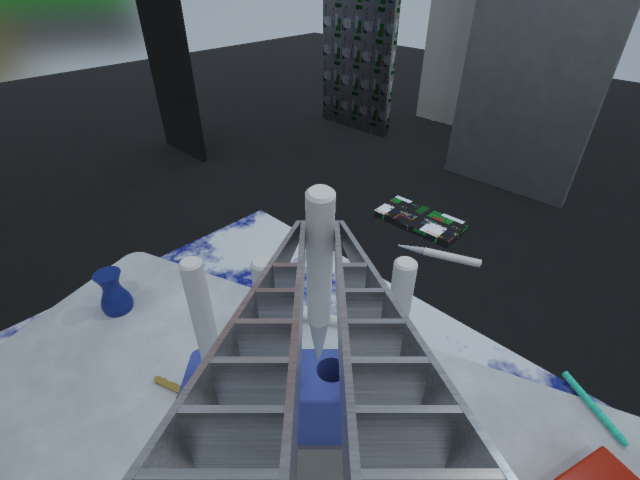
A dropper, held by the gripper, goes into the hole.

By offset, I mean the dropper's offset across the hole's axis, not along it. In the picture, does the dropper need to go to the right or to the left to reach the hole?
It needs to go to the right.

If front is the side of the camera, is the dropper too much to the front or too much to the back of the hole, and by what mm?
Too much to the front, 2.6 mm.

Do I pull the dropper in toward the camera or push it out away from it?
Push it out away from the camera, 2.6 mm.

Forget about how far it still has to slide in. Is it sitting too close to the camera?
Yes

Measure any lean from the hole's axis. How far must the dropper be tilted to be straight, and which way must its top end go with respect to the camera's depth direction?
9.3 degrees, top end away from the camera

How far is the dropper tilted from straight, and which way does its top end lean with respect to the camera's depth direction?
9.3 degrees, top end toward the camera

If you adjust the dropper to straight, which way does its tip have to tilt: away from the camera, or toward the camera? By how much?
Toward the camera, 9.3 degrees
